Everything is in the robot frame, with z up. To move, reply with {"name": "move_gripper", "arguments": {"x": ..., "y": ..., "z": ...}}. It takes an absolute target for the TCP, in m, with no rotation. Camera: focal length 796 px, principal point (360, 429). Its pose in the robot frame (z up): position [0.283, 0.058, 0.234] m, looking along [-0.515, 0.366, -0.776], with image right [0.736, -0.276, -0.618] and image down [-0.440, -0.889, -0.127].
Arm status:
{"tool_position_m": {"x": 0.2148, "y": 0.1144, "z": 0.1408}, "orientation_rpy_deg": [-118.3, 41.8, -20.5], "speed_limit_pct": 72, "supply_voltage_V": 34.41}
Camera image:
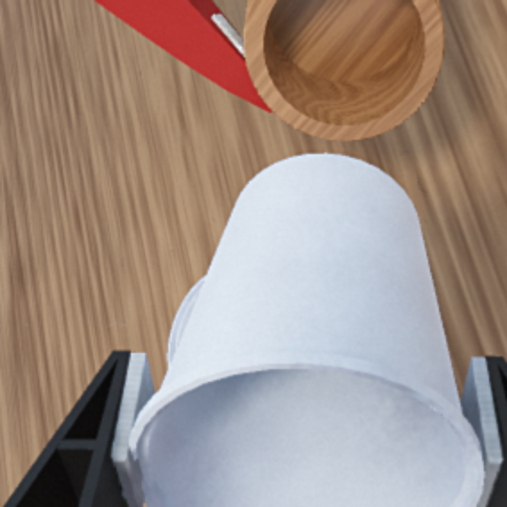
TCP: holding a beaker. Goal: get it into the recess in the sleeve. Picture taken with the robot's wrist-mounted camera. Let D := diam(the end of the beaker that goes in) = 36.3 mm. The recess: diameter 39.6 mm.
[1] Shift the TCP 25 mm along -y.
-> {"name": "move_gripper", "arguments": {"x": 0.2148, "y": 0.0894, "z": 0.1408}}
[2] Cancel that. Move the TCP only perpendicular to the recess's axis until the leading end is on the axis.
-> {"name": "move_gripper", "arguments": {"x": 0.2199, "y": 0.1138, "z": 0.1391}}
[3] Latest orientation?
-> [-118.3, 41.8, -20.5]
